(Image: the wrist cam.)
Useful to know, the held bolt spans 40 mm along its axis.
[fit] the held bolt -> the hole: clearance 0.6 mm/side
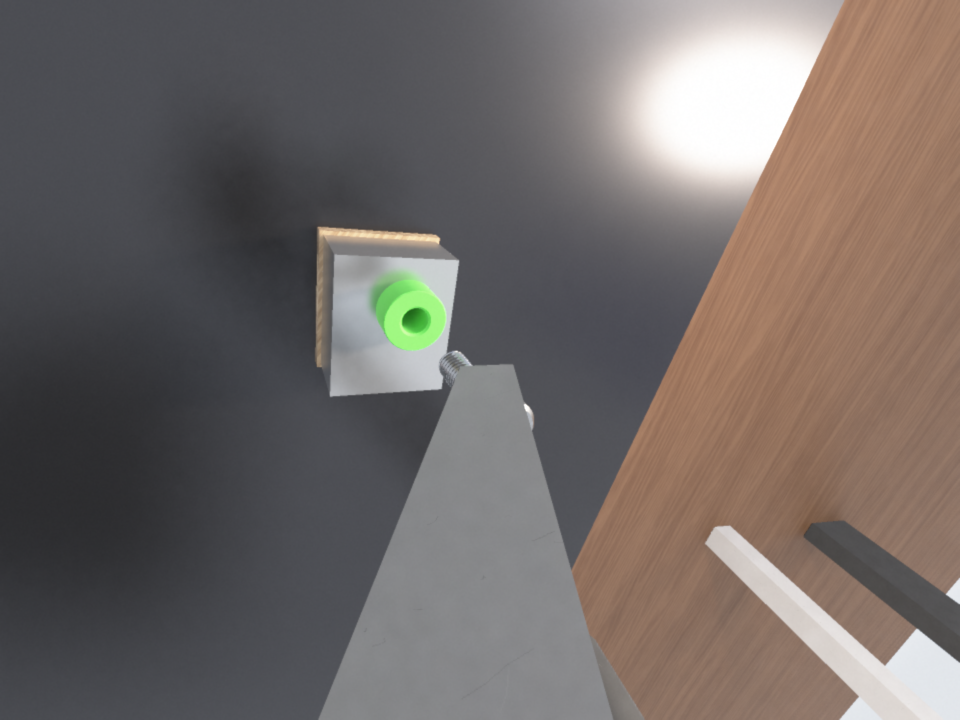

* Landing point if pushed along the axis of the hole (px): [418, 318]
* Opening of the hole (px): [415, 321]
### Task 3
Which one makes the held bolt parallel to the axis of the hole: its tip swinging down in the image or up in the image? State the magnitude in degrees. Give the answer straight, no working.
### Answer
Down, 3°
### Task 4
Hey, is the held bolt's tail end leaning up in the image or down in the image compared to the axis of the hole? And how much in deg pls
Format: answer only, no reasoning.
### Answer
Down, 3°
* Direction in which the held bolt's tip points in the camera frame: [-0.42, -0.48, 0.77]
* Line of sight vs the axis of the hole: 28°
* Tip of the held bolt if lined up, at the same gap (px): [448, 366]
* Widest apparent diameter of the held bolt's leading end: 29 px
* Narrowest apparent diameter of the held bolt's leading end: 23 px
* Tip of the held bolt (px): [451, 363]
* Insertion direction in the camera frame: [-0.38, -0.44, 0.81]
